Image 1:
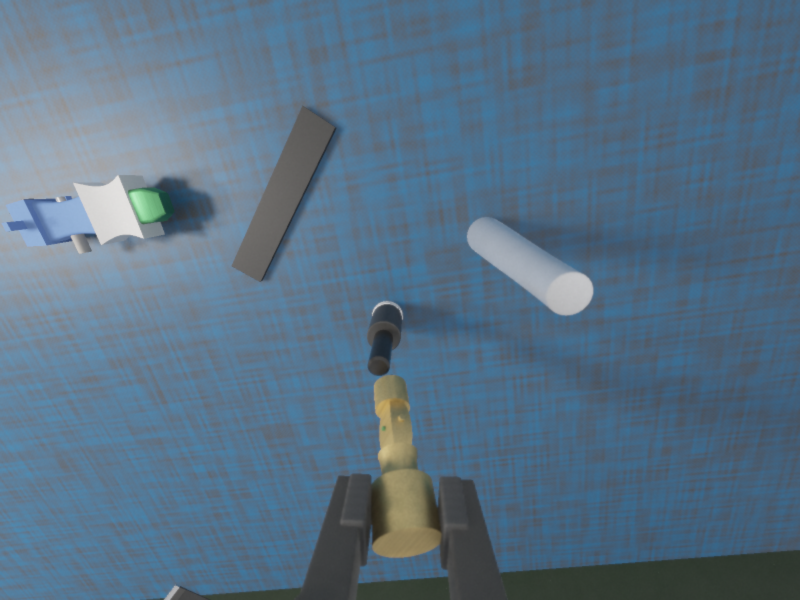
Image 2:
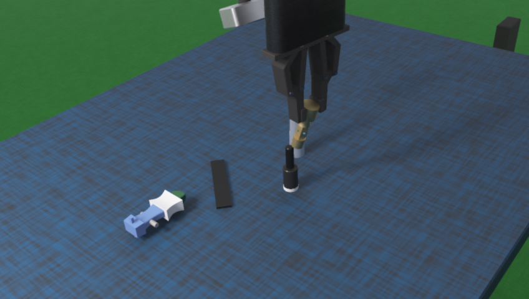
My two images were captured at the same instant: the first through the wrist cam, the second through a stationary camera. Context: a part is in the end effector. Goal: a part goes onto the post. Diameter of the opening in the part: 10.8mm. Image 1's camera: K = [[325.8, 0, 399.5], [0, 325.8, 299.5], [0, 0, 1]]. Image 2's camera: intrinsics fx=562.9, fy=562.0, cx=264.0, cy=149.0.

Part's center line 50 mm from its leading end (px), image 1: [404, 509]

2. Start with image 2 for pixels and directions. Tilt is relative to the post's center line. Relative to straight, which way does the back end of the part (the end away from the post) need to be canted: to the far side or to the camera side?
Far side

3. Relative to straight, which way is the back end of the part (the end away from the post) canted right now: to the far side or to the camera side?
Camera side

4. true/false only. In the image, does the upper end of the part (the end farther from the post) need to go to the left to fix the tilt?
true

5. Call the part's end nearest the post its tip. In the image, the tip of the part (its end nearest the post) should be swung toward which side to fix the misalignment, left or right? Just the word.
right
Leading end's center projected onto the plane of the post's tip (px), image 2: [296, 147]
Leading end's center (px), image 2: [296, 145]
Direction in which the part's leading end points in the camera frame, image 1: [-0.11, -0.56, 0.82]

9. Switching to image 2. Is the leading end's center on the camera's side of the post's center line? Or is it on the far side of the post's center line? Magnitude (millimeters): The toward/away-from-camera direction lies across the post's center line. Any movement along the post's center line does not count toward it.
Camera's side, 2 mm
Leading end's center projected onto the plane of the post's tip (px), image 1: [390, 381]
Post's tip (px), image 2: [289, 146]
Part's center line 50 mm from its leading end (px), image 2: [308, 111]
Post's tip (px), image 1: [378, 367]
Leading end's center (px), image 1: [390, 385]
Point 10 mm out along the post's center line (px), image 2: [289, 139]
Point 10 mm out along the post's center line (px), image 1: [376, 380]
